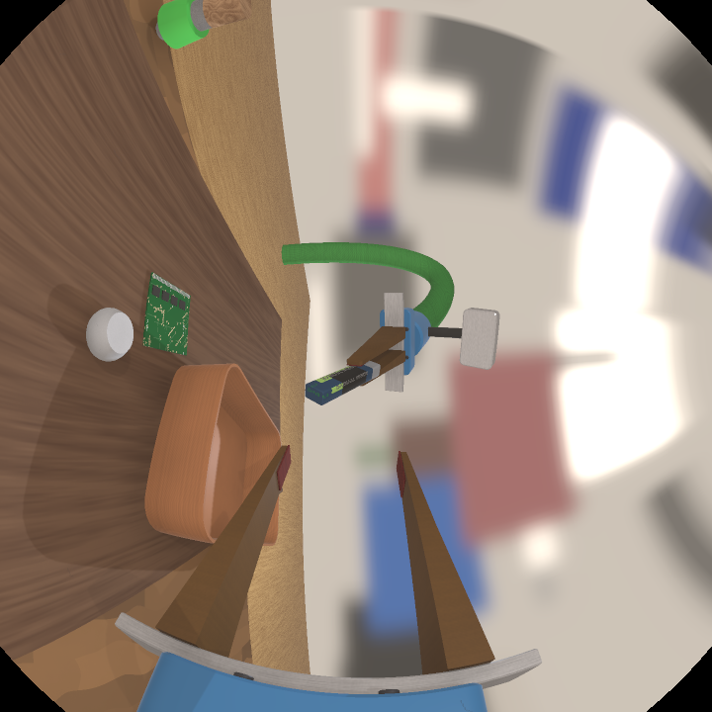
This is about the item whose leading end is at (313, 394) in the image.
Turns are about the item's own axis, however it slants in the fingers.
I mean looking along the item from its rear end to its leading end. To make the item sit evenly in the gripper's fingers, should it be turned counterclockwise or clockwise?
Clockwise
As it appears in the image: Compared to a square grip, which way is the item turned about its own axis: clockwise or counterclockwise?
Clockwise
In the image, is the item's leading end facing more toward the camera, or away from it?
Toward
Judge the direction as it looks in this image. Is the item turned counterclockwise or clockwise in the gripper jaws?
Clockwise
